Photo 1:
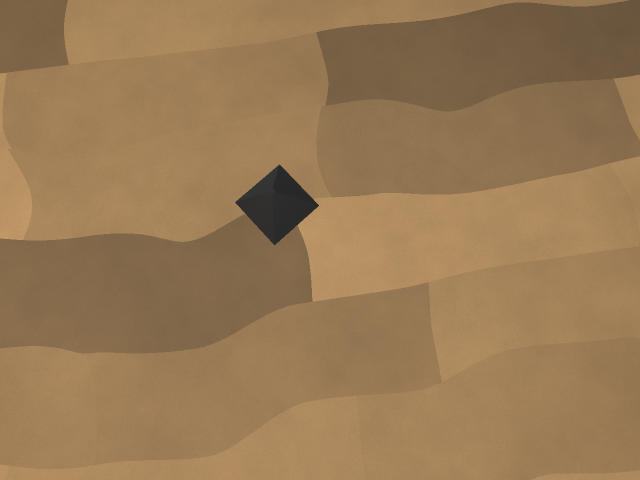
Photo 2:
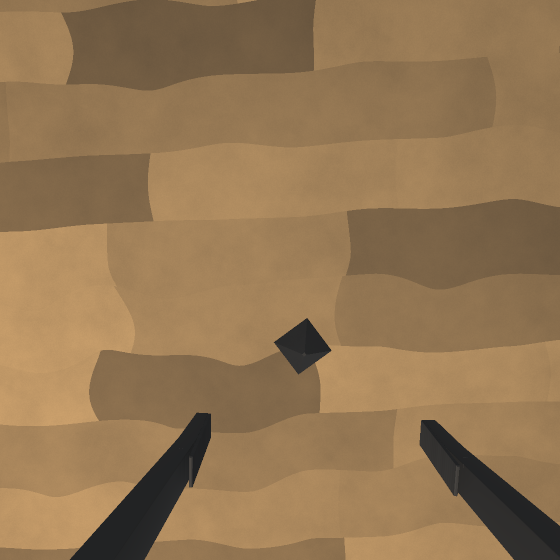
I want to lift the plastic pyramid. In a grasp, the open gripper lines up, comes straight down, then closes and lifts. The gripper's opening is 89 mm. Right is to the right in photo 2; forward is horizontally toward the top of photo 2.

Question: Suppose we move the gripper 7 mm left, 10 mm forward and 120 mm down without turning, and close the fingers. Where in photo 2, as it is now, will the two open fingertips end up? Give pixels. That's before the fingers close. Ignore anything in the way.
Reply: [232, 334] and [352, 337]

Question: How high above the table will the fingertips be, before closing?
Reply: 15 mm

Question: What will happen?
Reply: A finger catches its edge, and pushes it aside.
